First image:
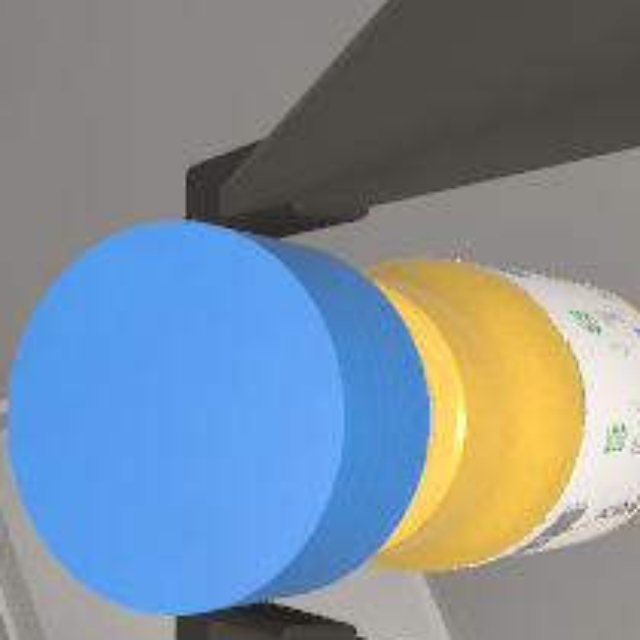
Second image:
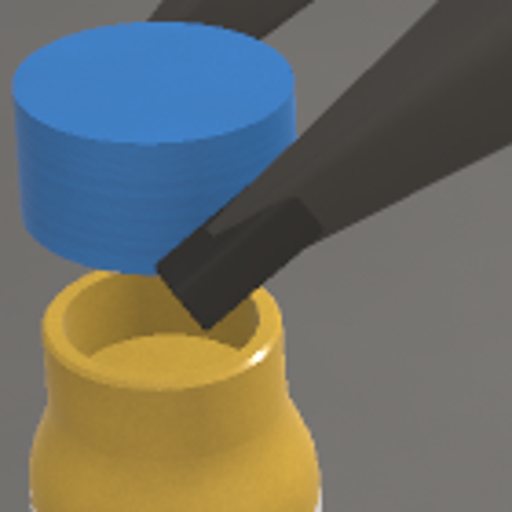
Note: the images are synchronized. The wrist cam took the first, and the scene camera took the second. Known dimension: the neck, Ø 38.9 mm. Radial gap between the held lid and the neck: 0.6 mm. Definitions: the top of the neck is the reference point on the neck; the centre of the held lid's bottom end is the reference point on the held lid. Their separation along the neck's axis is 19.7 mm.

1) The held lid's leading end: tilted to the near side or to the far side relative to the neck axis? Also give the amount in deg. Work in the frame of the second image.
near side, 2°
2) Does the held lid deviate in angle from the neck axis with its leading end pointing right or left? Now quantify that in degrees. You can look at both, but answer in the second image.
left, 1°
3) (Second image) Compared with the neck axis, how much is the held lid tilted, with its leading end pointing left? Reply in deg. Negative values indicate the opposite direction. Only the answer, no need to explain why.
1
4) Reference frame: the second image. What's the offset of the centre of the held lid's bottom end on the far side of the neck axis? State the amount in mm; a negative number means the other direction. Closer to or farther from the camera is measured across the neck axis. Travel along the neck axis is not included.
0
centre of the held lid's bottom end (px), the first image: [256, 420]
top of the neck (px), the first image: [323, 418]
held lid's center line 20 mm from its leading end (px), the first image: [170, 418]
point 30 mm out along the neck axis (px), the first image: [202, 421]
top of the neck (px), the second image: [160, 318]
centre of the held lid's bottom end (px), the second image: [159, 207]
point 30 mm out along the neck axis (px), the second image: [146, 151]
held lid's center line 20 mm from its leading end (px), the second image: [152, 92]
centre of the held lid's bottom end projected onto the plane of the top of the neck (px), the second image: [168, 316]
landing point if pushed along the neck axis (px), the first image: [332, 418]
